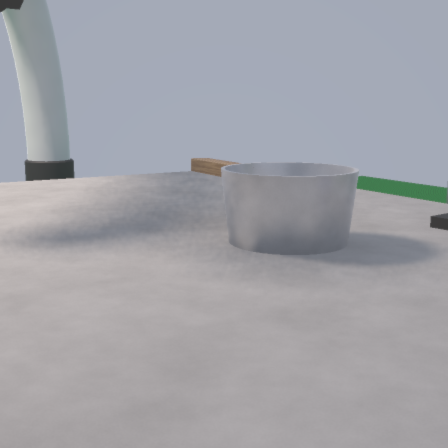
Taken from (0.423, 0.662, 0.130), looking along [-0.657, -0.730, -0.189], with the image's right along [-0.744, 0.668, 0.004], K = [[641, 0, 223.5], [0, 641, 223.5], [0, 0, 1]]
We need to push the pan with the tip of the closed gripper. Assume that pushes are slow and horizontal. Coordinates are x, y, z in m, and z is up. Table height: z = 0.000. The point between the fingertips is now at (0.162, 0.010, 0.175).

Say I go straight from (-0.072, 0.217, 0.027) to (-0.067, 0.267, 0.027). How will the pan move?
It slides, and turns clockwise by about 25° (seen from above).

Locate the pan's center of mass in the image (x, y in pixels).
(283, 211)
